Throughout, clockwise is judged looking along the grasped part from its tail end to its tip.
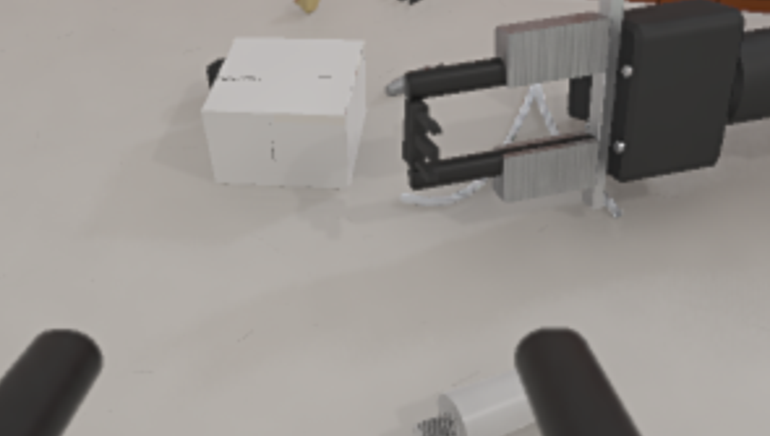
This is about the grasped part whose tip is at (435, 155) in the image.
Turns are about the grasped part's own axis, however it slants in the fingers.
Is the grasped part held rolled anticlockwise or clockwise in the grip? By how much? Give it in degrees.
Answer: 6.5° anticlockwise
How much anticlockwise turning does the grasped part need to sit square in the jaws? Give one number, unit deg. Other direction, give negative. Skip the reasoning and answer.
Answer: -6.5
